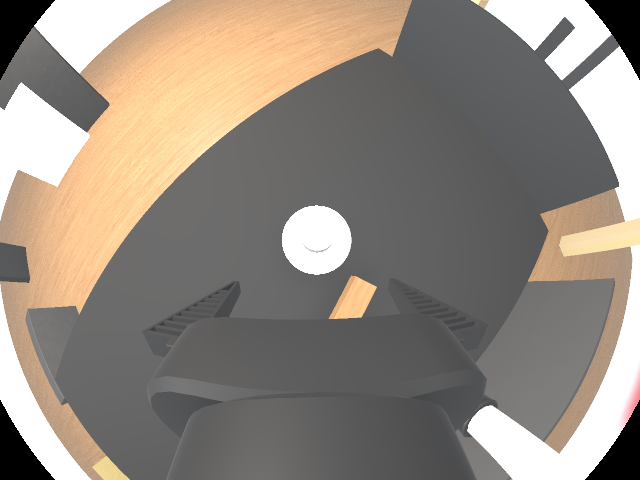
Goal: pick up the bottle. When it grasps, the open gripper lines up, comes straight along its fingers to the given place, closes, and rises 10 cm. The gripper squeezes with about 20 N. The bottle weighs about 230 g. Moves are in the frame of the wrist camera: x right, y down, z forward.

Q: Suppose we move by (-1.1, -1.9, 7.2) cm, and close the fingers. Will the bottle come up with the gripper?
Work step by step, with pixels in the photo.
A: Open fingertips: (255, 251) and (355, 250)
Their height above the table: 8.4 cm
Way in: clear.
The fingers overlap it by 2.3 cm from their tips.
Width at the pads: 6.1 cm
Once gripped, the pads press on it about 15° from head-on.
Weight: about 230 g
Center of mass: (316, 244)
The pads can hold that.
Answer: Yes.

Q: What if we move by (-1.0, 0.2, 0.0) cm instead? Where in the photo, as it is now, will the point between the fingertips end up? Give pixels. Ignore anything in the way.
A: (298, 290)

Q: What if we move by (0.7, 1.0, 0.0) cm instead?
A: (324, 301)

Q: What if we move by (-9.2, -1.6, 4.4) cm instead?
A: (212, 255)
